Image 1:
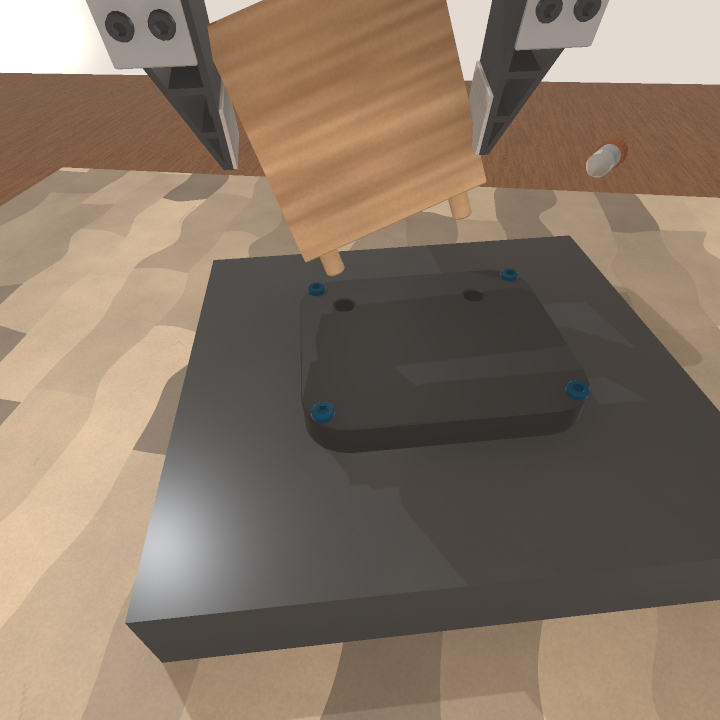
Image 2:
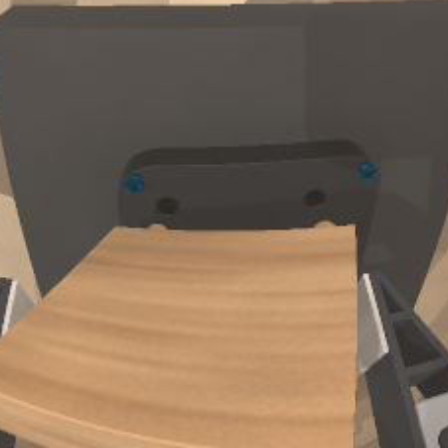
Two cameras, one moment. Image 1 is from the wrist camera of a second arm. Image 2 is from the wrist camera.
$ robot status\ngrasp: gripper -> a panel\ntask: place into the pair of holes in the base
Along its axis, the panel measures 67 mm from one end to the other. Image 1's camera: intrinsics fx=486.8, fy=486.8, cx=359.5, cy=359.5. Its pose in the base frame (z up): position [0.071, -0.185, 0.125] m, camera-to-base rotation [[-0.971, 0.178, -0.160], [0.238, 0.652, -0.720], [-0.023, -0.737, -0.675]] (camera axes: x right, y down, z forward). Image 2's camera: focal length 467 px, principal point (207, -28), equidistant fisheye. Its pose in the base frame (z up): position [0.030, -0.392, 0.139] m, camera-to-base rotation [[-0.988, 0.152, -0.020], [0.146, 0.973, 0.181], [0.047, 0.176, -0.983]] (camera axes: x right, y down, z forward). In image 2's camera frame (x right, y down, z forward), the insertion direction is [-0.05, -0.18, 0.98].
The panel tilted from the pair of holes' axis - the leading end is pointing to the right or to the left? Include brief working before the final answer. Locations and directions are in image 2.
Leading end at (238, 233)
50 mm back along its center line: (170, 377)
If it were straight, that would be at (268, 413)
The difference has a component of 86.7 px to the left
At about 6.26 px/mm, that's 86.7 / 6.26 = 13.8 mm
Its tail end leans asin(13.8 / 50) = 16° that way, so its leading end points to the right
=> Right
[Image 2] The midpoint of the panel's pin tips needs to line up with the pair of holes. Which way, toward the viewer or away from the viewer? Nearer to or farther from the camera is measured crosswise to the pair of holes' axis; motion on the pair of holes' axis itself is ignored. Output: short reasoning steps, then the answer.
Image 2: leading end at (238, 233), pair of holes at (242, 204)
Image 1: leading end at (399, 244), pair of holes at (409, 299)
Let g be the gap along the axis, d the offset away from image 2's camera, and s the offset to the right in image 2
s ≈ -2.3 mm
In image 2 it looks 7.1 mm out along the axis: 0.63 g + 0.78 d + 0.01 s = 7.1
In image 1 it looks 16.4 mm out along the axis: 0.82 g - 0.54 d + 0.2 s = 16.4
Solving: g = 17.3 mm, d = -4.9 mm
=> Away
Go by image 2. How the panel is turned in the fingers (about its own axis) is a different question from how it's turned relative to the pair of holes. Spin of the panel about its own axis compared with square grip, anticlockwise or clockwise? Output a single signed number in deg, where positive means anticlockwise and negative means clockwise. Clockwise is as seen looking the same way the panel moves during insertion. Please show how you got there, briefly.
Across its leading end, its midline runs from (149, 231) to (336, 229)
Square in the fingers, that would run from (148, 221) to (336, 240)
So it's rolled about 8° anticlockwise
=> 8
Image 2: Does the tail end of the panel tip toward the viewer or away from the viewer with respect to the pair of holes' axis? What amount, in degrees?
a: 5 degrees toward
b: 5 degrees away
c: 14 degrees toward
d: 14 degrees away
c
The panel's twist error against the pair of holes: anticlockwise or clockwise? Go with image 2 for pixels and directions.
The twist error is anticlockwise.
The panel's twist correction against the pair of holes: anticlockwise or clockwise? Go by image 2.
The twist correction is clockwise.
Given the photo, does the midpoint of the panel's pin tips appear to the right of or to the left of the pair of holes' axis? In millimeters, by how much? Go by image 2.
2.3 mm left
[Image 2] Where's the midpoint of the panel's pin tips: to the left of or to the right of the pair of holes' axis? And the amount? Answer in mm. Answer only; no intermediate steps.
2.3 mm left
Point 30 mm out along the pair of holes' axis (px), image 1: (414, 211)
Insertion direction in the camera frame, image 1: [0.02, 0.74, 0.68]
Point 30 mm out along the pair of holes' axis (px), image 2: (257, 281)
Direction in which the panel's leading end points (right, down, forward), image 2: [0.27, 0.02, 0.96]
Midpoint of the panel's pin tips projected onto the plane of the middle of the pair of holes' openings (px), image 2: (232, 192)
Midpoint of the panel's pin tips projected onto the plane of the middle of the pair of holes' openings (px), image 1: (397, 292)
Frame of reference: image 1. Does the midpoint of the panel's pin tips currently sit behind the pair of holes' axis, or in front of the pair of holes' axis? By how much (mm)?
3.9 mm behind
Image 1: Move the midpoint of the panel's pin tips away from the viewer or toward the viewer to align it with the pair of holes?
Toward
